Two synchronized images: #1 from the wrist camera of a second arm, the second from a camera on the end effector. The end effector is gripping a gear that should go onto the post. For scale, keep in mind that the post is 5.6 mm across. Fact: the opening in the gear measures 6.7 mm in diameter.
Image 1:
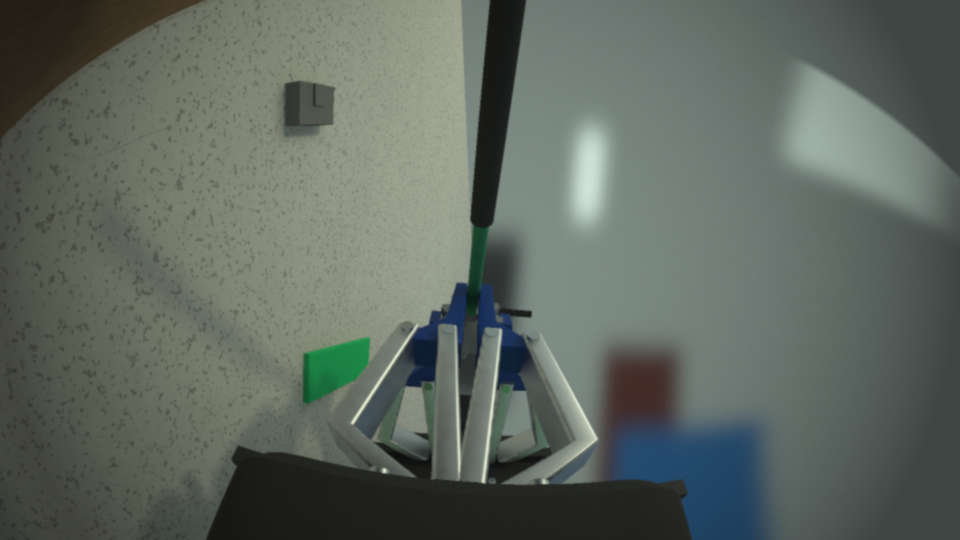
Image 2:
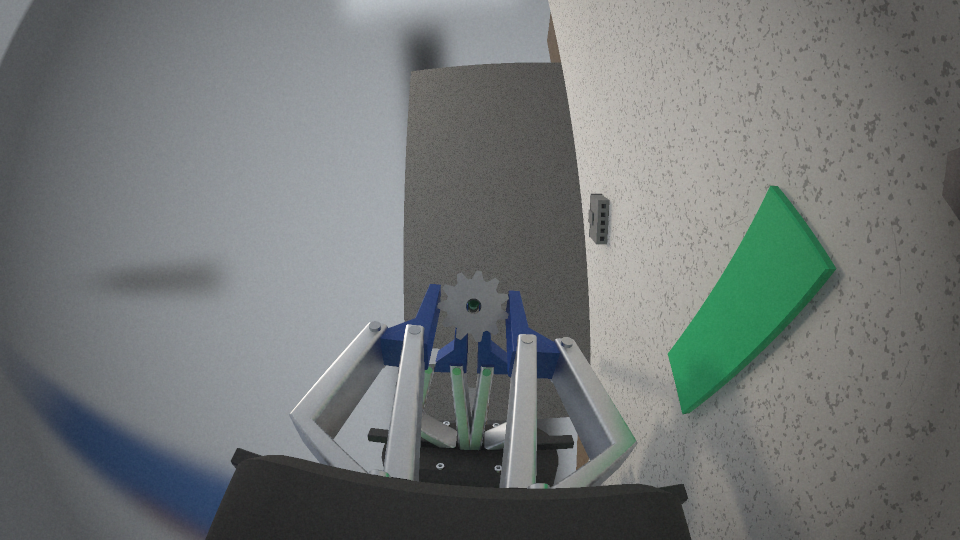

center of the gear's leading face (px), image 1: (471, 316)
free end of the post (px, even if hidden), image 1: (471, 311)
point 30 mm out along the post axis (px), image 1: (468, 338)
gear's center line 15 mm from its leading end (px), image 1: (469, 330)
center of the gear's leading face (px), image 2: (473, 307)
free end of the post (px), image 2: (474, 301)
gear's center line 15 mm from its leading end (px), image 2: (473, 306)
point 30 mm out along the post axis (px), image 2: (474, 298)
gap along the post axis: 0 mm
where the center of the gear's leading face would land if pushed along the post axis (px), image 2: (473, 307)
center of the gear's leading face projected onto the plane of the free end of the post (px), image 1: (471, 316)

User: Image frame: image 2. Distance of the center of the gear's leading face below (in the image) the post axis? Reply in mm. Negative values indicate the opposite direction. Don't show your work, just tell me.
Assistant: +3

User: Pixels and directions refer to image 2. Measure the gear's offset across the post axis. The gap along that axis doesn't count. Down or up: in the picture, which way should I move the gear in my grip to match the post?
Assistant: up

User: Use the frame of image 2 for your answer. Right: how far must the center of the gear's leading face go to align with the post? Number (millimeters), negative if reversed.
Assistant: 0

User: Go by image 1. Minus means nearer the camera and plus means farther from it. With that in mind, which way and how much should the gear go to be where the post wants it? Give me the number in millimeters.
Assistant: +3 mm

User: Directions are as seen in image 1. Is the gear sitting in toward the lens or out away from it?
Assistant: in
